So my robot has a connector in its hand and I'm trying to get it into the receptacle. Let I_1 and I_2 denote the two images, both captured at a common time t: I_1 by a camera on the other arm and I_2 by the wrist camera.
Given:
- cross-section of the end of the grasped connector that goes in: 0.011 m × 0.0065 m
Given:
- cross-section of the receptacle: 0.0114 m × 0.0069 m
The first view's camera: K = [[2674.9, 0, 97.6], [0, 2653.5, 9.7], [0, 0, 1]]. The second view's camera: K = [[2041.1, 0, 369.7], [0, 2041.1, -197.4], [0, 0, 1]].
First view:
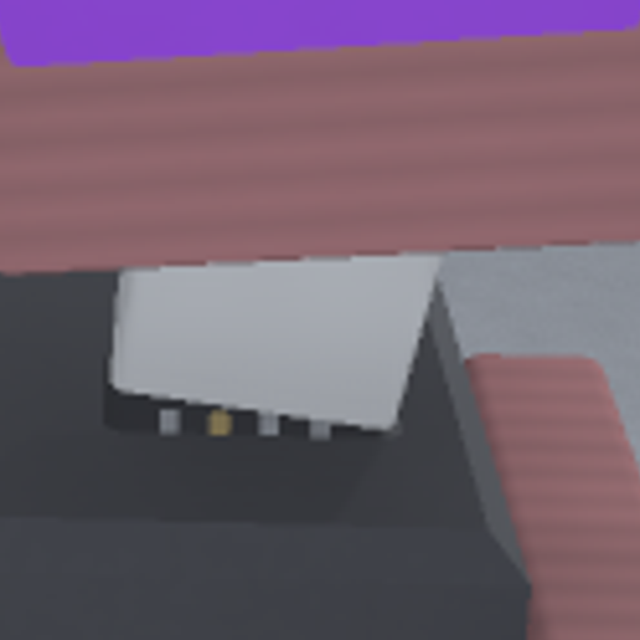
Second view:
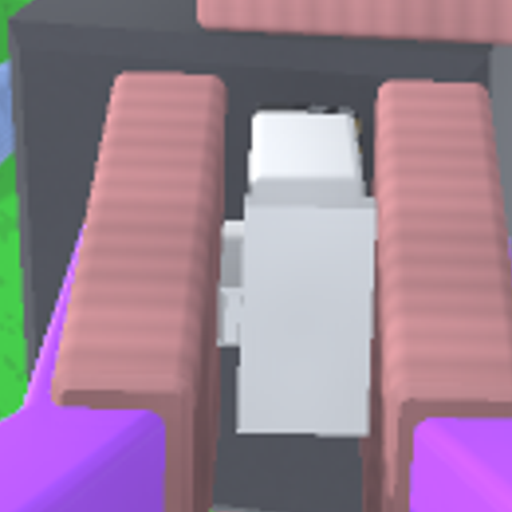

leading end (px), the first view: (252, 358)
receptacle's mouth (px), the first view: (248, 394)
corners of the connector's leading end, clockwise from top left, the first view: (117, 282), (389, 323), (394, 436), (108, 394)
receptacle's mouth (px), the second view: (308, 187)
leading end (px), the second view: (300, 196)
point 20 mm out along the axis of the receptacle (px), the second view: (211, 333)
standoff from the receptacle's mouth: 1.5 mm
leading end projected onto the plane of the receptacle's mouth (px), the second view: (307, 186)
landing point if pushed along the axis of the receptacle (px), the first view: (250, 392)

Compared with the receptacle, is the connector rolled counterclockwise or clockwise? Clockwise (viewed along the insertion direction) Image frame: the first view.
clockwise

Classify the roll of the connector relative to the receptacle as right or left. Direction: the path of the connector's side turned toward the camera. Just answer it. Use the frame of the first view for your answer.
left

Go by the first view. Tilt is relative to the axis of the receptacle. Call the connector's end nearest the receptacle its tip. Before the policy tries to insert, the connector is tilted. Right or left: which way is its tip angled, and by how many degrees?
Left, 7.7 degrees

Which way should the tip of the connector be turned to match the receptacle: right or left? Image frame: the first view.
Right

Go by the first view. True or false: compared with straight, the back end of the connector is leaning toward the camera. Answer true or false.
true

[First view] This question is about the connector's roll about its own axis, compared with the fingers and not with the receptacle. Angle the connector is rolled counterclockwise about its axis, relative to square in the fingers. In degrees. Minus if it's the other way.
0.0
